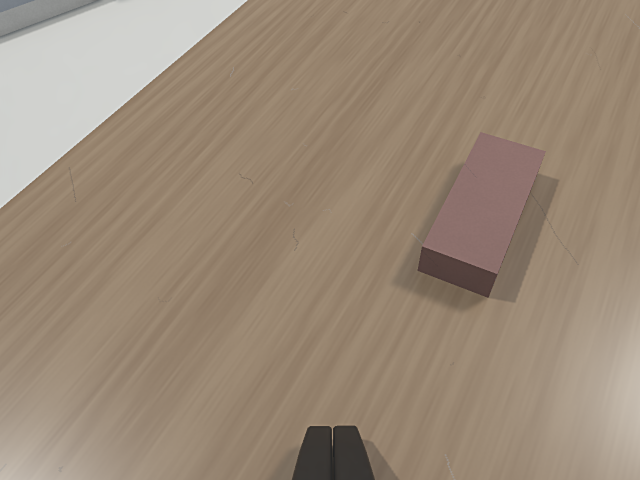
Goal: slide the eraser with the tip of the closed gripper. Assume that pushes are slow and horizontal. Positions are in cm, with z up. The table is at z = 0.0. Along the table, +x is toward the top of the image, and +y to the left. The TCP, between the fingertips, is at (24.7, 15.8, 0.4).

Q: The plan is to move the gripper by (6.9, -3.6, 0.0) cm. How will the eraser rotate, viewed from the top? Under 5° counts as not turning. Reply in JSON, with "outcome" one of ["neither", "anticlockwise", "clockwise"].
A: {"outcome": "clockwise"}
